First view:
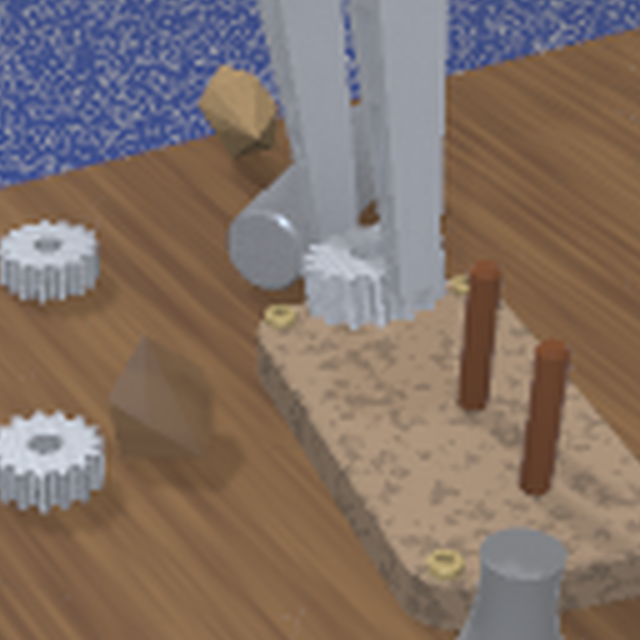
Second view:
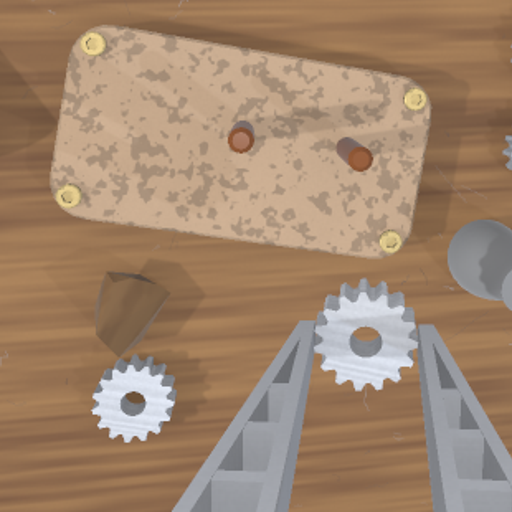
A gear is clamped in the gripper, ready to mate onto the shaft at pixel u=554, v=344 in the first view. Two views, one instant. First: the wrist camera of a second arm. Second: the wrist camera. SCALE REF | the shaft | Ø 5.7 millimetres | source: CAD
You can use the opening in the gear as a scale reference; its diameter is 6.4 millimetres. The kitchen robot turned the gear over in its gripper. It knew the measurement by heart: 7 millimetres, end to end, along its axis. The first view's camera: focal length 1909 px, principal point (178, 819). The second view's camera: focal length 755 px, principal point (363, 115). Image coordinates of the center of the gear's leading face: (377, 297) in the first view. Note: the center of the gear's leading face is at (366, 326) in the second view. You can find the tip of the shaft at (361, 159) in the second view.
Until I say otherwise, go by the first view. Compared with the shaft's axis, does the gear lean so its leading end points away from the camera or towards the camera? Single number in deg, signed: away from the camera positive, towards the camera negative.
-4.6
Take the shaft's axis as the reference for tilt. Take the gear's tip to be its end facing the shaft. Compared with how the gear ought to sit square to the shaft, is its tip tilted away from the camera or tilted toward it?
Toward it
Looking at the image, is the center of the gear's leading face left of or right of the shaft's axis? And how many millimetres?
27.2 mm left
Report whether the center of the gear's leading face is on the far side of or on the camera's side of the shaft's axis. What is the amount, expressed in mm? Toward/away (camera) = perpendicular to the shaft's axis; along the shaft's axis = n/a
17.8 mm to the camera's side
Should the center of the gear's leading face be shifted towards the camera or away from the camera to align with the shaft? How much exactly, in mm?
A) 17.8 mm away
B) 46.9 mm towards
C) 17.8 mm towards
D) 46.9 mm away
A
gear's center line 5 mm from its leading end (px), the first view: (373, 265)
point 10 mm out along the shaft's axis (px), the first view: (561, 286)
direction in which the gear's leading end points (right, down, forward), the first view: [0.17, 0.78, 0.61]
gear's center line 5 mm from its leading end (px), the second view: (366, 337)
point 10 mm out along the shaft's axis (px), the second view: (367, 165)
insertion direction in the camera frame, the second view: [-0.14, -0.05, 0.99]
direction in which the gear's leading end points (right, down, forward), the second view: [0.02, -0.14, 0.99]
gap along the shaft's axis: 16.0 mm
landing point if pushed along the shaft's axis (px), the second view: (355, 303)
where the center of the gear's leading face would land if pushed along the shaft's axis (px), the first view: (371, 393)
